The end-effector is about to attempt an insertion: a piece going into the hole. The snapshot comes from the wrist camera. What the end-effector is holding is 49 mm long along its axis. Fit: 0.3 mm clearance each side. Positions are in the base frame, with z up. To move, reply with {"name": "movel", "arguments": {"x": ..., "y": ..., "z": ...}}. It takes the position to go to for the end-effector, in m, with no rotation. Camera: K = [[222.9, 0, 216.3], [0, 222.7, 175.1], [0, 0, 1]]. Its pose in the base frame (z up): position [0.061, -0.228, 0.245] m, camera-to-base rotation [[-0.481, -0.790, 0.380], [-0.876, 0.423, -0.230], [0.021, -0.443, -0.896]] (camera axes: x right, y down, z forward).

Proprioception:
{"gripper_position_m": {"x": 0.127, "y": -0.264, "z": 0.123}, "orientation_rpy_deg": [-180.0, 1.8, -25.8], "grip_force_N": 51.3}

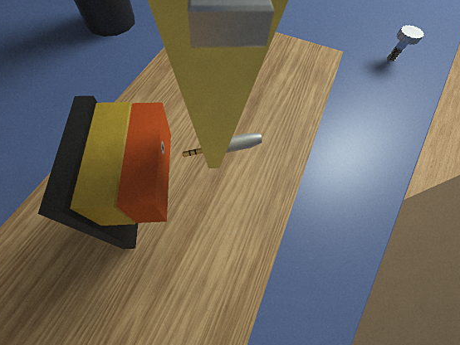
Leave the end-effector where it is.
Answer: {"name": "movel", "arguments": {"x": 0.127, "y": -0.264, "z": 0.123}}

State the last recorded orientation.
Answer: [-180.0, 1.8, -25.8]
